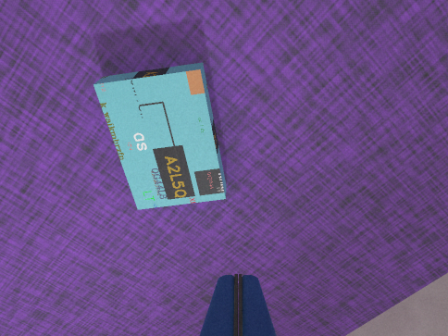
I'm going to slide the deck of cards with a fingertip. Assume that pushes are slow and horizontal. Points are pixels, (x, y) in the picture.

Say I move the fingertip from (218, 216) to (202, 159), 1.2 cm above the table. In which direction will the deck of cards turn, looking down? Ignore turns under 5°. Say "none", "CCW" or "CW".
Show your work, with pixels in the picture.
In the picture, it goes mostly up.
The center of mass is at (167, 141).
The push's line passes right of the center of mass.
Pushing up, right of the center of mass, turns it counterclockwise.
Answer: CCW
